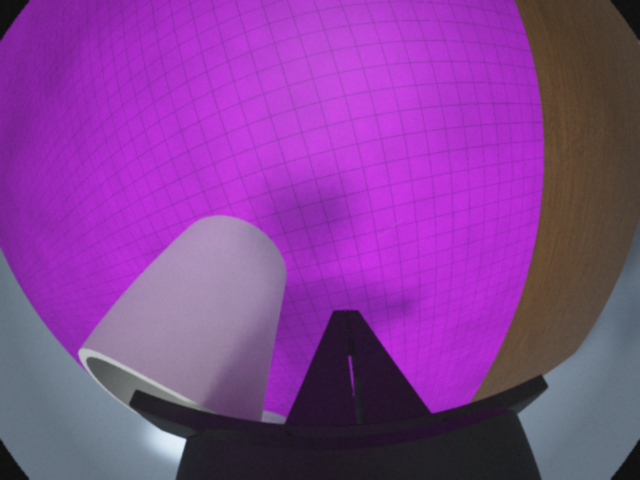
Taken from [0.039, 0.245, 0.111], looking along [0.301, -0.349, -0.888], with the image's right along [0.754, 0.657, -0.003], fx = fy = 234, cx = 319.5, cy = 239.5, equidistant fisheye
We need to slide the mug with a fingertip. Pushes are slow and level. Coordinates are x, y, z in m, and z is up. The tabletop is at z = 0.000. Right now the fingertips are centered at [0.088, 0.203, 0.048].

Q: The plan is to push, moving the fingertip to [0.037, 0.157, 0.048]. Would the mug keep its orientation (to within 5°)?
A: No
